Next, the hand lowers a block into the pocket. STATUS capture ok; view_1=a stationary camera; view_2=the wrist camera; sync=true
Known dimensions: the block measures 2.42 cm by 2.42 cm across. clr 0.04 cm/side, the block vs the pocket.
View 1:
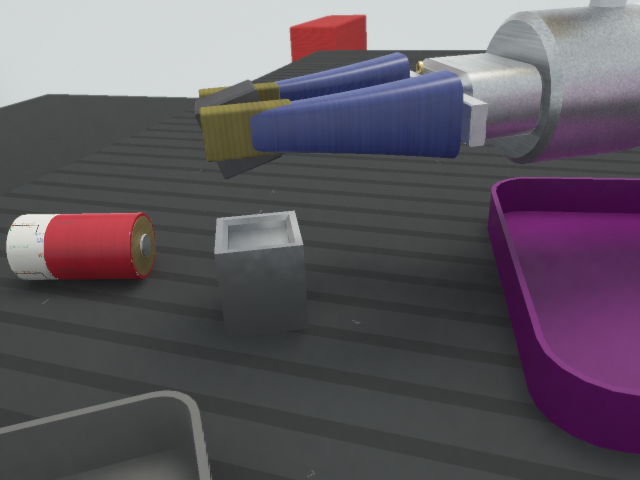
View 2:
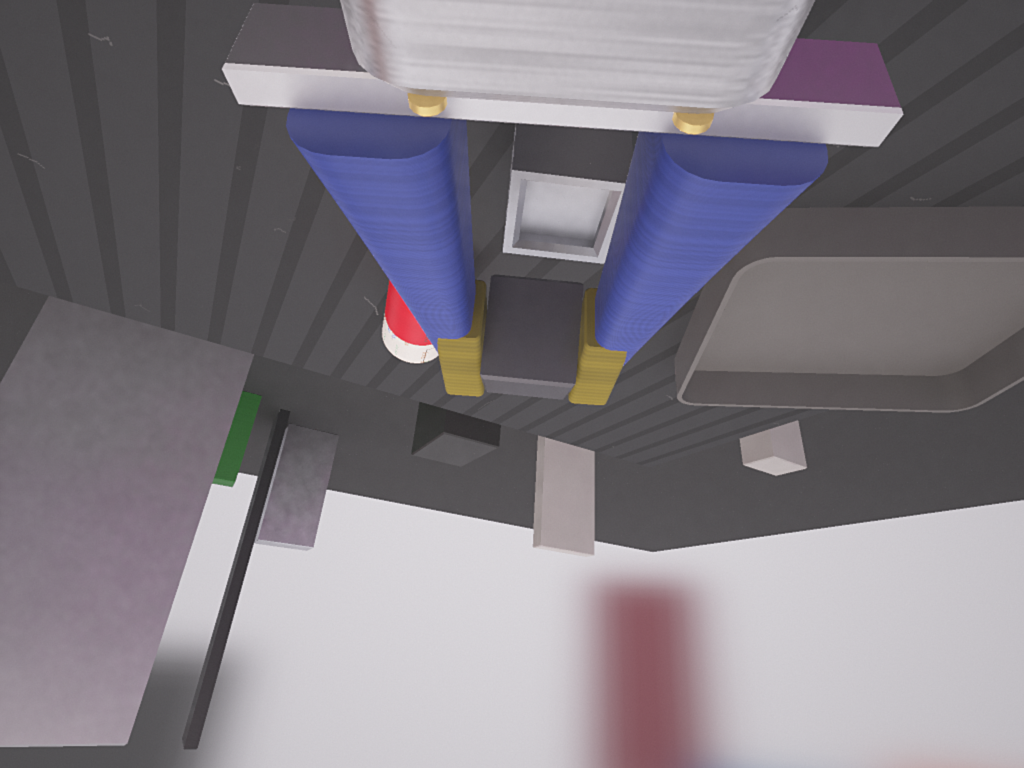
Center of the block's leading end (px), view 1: (251, 160)
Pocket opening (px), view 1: (257, 230)
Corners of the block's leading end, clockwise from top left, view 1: (224, 163), (273, 143), (281, 157), (227, 179)
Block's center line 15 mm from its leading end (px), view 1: (236, 126)
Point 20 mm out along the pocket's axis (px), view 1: (252, 185)
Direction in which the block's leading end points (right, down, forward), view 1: [0.33, 0.83, 0.45]
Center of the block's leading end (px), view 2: (535, 292)
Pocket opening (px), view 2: (562, 221)
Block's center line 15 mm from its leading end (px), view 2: (530, 343)
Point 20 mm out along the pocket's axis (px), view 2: (560, 273)
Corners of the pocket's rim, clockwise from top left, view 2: (527, 185), (612, 195), (593, 252), (518, 244)
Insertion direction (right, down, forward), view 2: [0.07, -0.89, 0.44]
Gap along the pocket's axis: 28.2 mm
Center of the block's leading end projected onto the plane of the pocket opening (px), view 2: (539, 217)
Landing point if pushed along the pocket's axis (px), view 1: (258, 223)

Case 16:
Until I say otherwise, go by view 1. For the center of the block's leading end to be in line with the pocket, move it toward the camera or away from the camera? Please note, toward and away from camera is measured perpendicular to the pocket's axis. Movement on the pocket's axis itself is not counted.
Toward

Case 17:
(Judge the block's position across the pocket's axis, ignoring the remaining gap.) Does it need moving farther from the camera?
No.

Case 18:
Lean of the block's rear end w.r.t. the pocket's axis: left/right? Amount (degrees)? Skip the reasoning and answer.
17° left

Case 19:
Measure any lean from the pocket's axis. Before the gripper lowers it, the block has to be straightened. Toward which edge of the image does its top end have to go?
Right

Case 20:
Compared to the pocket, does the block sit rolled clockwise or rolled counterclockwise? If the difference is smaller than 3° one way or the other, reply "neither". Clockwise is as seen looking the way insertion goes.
Counterclockwise

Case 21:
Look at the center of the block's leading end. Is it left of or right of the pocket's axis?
Right

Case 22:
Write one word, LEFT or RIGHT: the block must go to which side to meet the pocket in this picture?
LEFT

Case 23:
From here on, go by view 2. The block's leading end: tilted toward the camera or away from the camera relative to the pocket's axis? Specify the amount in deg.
17° toward

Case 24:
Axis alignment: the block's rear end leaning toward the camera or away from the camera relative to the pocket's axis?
Away

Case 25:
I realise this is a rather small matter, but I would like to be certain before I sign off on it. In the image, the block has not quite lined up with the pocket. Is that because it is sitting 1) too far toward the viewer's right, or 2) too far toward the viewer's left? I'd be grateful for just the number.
2

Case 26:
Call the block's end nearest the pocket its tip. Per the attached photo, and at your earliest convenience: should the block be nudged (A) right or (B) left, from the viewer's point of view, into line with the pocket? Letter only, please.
A
